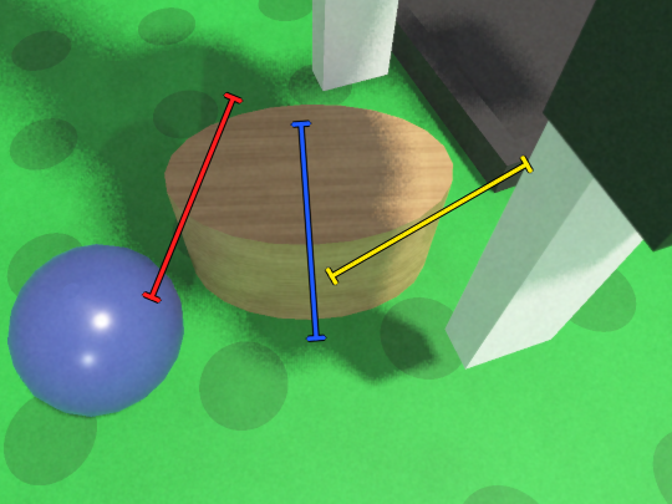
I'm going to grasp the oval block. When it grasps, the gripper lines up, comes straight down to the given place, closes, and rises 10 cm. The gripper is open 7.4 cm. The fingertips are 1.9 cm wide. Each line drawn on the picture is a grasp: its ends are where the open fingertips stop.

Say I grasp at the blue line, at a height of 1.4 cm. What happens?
It's held firmly, and lifts cleanly.
